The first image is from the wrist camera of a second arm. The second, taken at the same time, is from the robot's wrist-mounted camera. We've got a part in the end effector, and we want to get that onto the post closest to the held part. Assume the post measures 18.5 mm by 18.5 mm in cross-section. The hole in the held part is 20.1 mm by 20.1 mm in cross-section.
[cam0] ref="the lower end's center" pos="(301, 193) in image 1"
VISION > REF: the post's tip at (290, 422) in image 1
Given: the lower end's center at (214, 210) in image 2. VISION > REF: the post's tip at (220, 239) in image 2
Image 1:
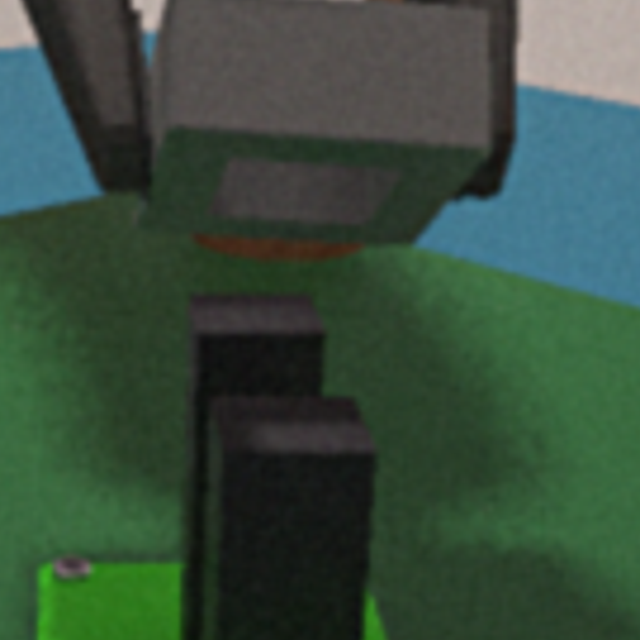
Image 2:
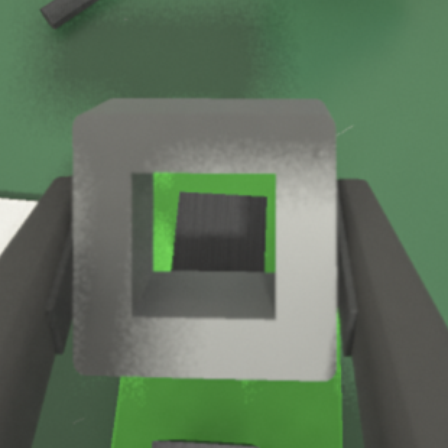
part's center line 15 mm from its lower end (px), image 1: (302, 75)
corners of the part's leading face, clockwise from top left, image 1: (165, 126), (495, 149), (413, 248), (134, 231)
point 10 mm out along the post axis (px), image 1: (294, 345)
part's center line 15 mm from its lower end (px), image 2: (204, 242)
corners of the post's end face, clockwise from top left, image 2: (179, 191), (267, 196), (264, 290), (169, 285)
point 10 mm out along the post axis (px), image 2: (219, 225)
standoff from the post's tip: 28.2 mm
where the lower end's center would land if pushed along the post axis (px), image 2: (218, 251)
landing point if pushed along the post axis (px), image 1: (290, 415)

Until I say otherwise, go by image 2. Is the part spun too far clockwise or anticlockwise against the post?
anticlockwise

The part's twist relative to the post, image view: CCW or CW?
CCW

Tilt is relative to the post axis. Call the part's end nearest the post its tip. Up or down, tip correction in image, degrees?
Down 33°

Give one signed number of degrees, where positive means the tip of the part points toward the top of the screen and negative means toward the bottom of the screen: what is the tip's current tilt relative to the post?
33

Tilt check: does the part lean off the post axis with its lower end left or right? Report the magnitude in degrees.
right, 3°

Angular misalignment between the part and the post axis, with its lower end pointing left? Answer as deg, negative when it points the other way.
-3

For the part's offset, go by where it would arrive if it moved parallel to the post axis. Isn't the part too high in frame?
No

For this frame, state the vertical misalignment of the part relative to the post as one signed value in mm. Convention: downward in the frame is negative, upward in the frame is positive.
-2.3 mm
